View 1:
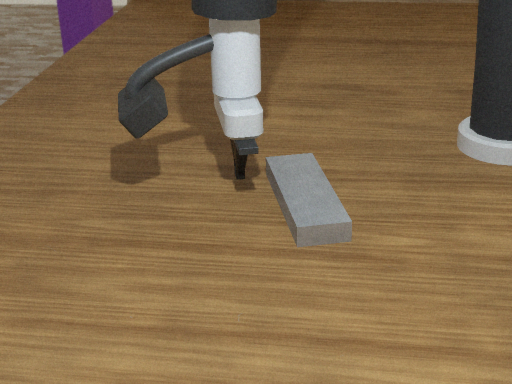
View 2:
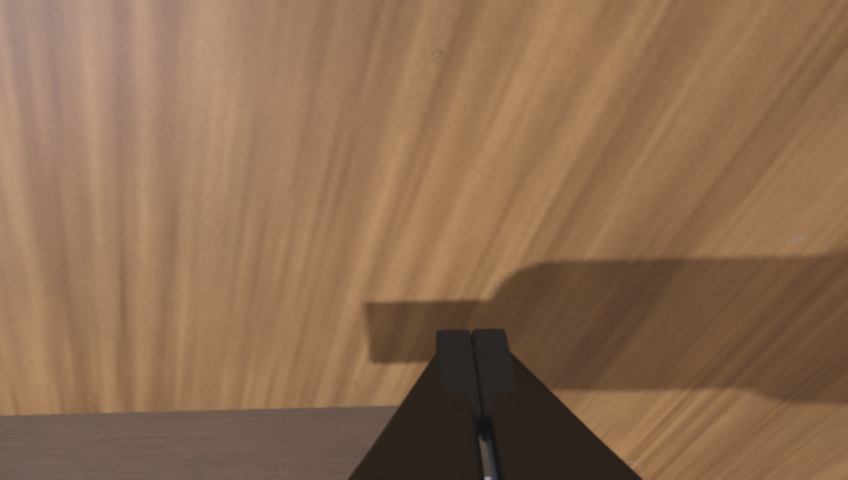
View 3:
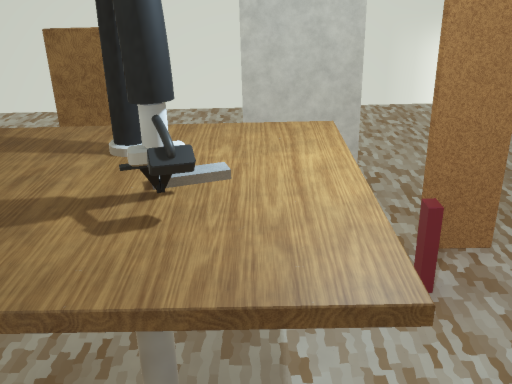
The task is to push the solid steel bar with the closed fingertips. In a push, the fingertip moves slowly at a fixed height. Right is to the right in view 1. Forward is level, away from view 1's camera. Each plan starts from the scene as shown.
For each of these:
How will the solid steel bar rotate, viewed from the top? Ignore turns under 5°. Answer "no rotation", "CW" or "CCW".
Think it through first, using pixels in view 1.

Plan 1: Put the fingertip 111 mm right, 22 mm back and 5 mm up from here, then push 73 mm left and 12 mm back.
Center of mass: [305, 196]
Path: [365, 179] to [282, 187]
Looking along the push, its line passes 19 mm right of the center of mass.
Pushing on the right turns it counterclockwise.
Answer: CCW

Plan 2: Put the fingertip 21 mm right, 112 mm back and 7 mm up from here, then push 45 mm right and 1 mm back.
Center of mass: [305, 196]
Path: [264, 229] to [322, 228]
Looking along the push, its line passes 63 mm right of the center of mass.
Pushing on the right turns it counterclockwise.
Answer: CCW

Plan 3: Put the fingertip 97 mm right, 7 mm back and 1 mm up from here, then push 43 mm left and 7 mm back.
Center of mass: [305, 196]
Path: [348, 176] to [300, 181]
Looking along the push, its line passes 36 mm right of the center of mass.
Pushing on the right turns it counterclockwise.
Answer: CCW

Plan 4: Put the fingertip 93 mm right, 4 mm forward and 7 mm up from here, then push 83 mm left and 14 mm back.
Center of mass: [305, 196]
Path: [342, 165] to [250, 173]
Looking along the push, its line passes 47 mm right of the center of mass.
Pushing on the right turns it counterclockwise.
Answer: CCW
